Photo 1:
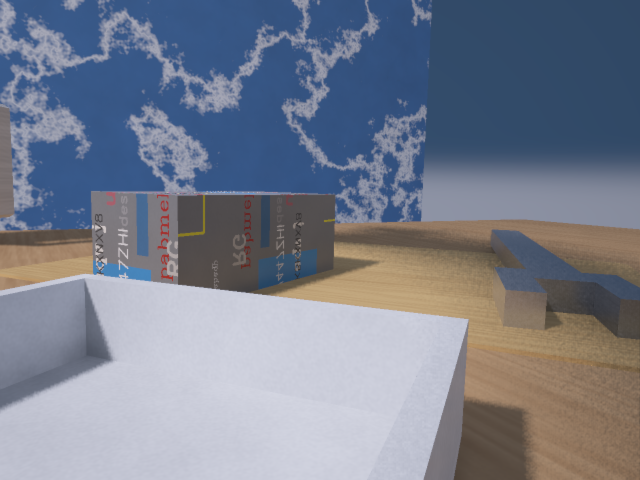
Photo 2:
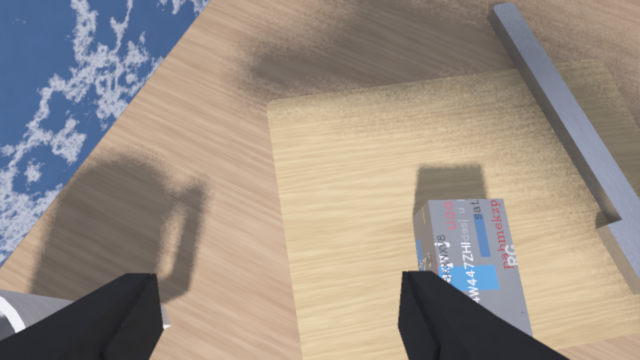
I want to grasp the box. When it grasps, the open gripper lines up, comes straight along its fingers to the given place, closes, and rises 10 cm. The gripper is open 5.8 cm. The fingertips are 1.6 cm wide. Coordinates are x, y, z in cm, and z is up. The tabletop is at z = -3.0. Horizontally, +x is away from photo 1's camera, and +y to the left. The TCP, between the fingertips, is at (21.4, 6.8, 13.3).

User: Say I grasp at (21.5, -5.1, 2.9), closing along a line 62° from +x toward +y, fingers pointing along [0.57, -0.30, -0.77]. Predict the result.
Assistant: The fingers miss it, and close on air.
